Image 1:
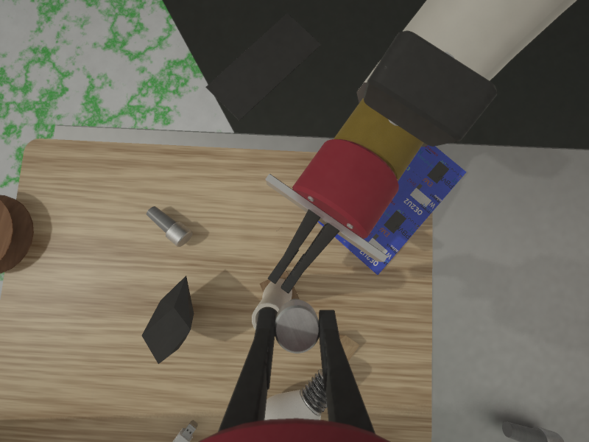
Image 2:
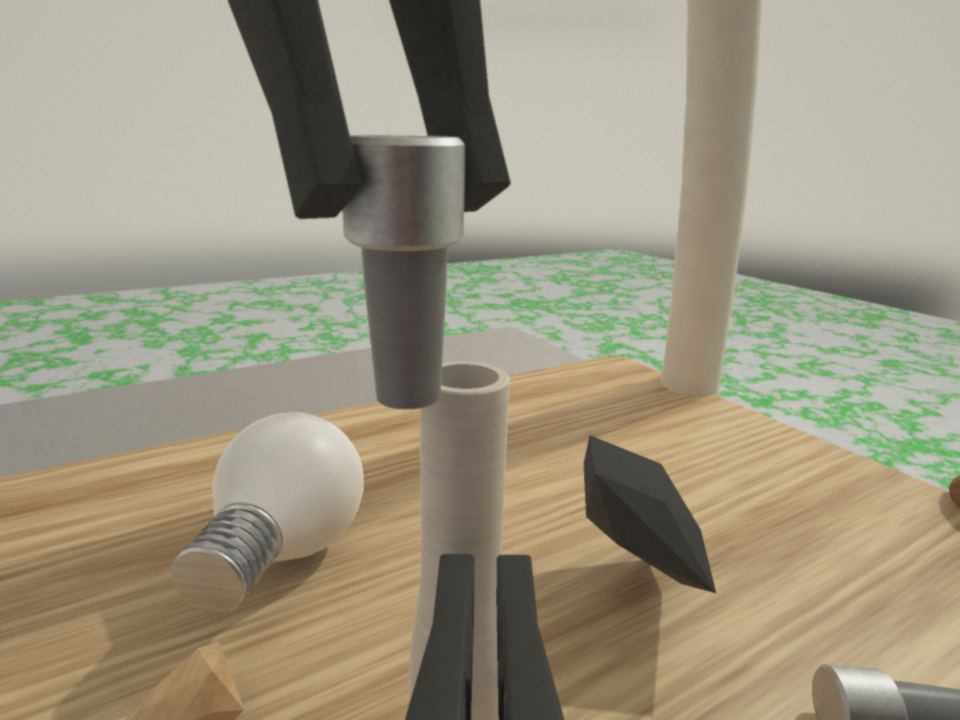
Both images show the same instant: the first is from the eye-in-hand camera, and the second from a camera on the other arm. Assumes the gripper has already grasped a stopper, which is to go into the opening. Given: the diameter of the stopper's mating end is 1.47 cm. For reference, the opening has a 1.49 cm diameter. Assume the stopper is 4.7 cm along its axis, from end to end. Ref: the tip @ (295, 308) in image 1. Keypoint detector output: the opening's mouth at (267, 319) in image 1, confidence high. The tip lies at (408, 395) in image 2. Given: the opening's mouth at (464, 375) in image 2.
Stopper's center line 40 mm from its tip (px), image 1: (296, 325)
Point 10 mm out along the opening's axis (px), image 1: (265, 323)
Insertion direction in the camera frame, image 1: [0.01, 0.10, 0.99]
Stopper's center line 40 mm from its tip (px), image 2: (402, 178)
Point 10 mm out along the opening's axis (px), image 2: (465, 331)
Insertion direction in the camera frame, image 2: [-0.03, 0.94, 0.34]
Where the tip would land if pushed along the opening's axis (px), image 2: (408, 402)
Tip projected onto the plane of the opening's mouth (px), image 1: (295, 308)

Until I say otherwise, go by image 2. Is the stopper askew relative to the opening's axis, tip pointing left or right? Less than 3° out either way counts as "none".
none

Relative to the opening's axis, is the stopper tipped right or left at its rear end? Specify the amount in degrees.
0°

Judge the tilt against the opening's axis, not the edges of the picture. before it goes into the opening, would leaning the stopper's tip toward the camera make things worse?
no

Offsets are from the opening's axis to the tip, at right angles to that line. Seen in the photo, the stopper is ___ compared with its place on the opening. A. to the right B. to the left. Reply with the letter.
B

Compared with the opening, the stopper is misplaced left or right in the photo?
Left

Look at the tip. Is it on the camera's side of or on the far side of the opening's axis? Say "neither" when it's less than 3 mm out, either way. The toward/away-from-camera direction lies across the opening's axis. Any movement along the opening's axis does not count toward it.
Camera's side

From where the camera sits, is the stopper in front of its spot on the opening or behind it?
in front

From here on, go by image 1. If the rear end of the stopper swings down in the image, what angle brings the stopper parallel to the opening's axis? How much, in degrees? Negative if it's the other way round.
1
